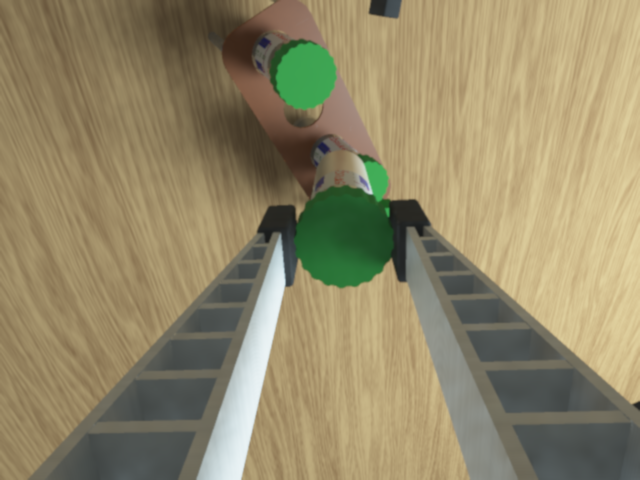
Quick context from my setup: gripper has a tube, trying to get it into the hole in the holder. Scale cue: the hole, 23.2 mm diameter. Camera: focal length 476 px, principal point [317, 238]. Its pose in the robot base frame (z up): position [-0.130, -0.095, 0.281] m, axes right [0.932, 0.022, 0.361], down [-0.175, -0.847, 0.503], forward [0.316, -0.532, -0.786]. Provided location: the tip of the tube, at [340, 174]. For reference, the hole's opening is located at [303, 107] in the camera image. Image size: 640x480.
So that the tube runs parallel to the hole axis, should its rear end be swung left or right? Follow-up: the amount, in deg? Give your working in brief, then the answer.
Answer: Tip at [340, 174]
50 mm back along its center line: [342, 206]
If it were straight, that would be at [395, 229]
The difference has a component of 49.7 px left
At about 2.58 px/mm, that's 49.7 / 2.58 = 19.3 mm
Its rear end leans asin(19.3 / 50) = 23° that way, so its tip points right
Final answer: 23° right
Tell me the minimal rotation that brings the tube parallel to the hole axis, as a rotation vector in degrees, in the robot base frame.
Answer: [12, 23, 0]
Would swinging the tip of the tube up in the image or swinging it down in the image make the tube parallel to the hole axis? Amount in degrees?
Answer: 12° up
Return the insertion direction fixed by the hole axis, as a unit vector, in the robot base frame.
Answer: [0.00, 0.00, -1.00]
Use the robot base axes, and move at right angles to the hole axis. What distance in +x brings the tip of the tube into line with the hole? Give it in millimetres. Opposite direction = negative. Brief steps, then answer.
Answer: Move right ≈ 6.1 mm, along [1.00, 0.02, 0.00]
Move down in the image ≈ -10.5 mm, along [0.02, -1.00, 0.00]
x: 6.1 × 1.0 + -10.5 × 0.02 = 5.9 mm
Final answer: 5.9
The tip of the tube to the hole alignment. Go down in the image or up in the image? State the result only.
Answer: up
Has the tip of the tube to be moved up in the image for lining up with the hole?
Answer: yes
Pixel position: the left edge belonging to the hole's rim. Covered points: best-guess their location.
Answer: [283, 110]
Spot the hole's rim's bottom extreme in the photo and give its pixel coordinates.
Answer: [304, 128]
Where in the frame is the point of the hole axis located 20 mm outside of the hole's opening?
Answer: [317, 118]
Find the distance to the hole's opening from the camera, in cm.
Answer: 27.0 cm
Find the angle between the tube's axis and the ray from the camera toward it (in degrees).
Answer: 13
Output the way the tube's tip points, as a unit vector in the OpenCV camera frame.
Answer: [0.04, -0.34, 0.94]
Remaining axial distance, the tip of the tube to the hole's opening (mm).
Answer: 65.6 mm
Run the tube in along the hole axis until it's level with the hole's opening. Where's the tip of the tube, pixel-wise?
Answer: [293, 127]
